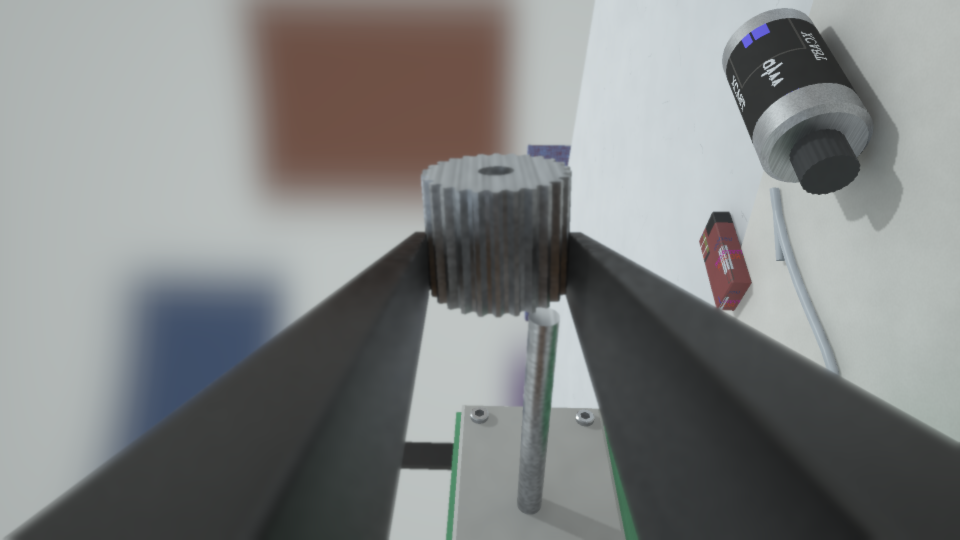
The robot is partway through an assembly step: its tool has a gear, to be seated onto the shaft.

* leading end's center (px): (498, 284)
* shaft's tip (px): (544, 316)
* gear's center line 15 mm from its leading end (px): (496, 209)
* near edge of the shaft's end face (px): (544, 326)
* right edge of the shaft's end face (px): (560, 317)
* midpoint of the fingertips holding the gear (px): (497, 261)
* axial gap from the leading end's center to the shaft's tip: 7 mm
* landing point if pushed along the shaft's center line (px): (497, 314)
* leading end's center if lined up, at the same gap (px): (546, 286)
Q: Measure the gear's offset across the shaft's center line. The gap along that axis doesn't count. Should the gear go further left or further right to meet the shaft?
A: right
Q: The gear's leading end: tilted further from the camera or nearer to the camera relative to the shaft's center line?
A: nearer
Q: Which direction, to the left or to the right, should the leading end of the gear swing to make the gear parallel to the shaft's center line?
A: left
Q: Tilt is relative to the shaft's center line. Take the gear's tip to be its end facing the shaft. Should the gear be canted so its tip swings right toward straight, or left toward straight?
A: Left
